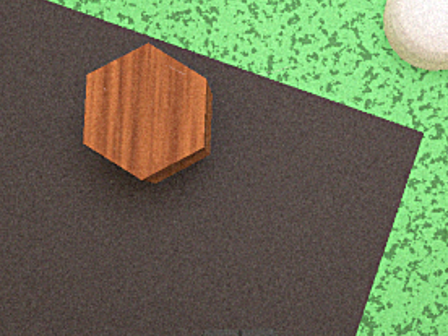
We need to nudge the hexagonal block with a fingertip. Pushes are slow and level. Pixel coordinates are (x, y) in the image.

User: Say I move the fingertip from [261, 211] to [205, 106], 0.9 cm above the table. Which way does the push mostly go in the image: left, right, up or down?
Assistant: up

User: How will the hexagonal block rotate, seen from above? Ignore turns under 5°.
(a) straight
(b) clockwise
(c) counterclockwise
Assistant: c
